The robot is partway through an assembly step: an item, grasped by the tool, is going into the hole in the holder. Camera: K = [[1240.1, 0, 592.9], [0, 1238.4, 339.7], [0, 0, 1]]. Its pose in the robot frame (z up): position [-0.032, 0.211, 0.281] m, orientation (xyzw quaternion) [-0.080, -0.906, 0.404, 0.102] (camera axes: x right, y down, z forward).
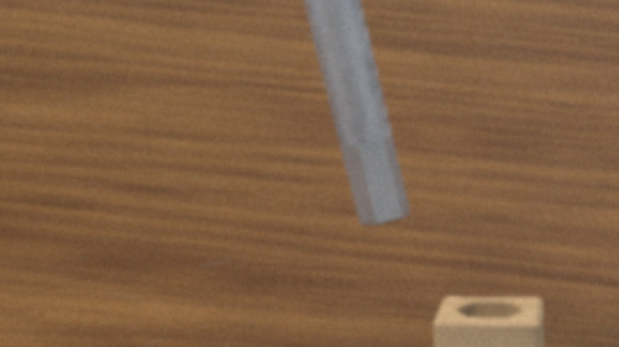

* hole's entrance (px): (490, 308)
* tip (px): (385, 220)
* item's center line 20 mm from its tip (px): (346, 57)
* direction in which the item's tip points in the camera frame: [0.19, 0.94, 0.29]
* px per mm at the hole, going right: 9.8
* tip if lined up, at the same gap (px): (489, 280)
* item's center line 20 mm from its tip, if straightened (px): (380, 54)
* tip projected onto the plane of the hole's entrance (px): (386, 244)
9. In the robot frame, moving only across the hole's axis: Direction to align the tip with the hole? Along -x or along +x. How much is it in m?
-x, 0.007 m
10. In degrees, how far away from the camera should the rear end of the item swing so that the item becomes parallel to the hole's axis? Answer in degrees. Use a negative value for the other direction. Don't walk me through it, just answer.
-2
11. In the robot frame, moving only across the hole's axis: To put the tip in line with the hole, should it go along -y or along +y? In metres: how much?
+y, 0.029 m
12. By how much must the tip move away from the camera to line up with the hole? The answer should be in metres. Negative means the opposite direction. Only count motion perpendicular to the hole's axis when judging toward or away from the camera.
-0.030
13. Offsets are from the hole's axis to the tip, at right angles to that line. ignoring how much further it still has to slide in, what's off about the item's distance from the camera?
it's too far
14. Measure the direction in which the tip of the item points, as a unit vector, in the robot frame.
[-0.19, 0.46, -0.87]
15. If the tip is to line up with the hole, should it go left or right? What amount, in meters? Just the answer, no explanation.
right, 0.011 m
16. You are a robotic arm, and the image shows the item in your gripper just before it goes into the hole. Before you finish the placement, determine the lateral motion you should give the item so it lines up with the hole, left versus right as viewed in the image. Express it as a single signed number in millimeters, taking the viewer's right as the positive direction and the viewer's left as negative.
+11 mm
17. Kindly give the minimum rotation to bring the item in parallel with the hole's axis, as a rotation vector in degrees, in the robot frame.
[-3, -10, -5]
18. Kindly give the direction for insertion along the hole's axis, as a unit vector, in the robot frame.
[0.00, 0.42, -0.91]
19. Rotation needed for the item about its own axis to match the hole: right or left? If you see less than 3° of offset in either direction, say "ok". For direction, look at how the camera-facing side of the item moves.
left
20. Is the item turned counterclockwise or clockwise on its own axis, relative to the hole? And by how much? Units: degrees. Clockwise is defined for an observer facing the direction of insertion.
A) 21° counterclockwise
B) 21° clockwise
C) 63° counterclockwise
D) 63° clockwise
A
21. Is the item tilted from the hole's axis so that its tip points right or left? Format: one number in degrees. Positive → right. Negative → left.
+12
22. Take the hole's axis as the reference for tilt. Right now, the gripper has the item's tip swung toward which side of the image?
Right
